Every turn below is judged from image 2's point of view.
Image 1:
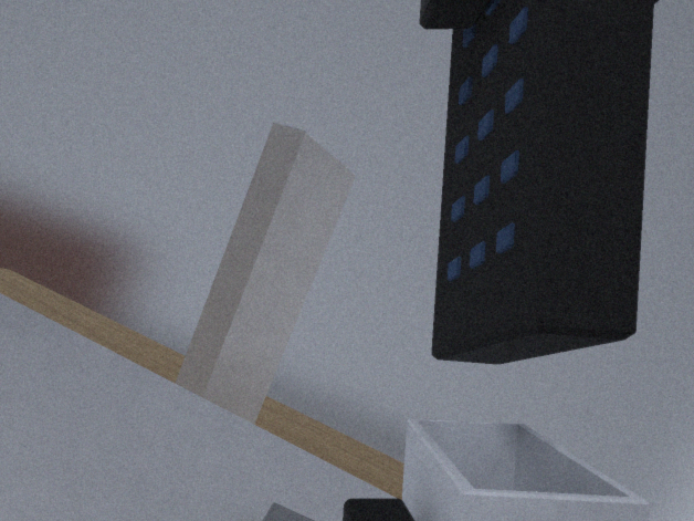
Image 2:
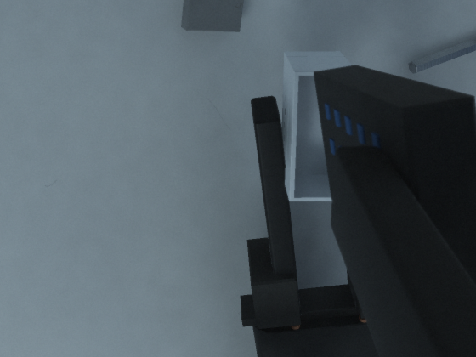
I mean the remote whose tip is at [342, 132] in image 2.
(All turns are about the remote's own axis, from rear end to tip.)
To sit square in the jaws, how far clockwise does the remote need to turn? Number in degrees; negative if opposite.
8

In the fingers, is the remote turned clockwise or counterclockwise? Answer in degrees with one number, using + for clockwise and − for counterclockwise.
-8

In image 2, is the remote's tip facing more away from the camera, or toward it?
away
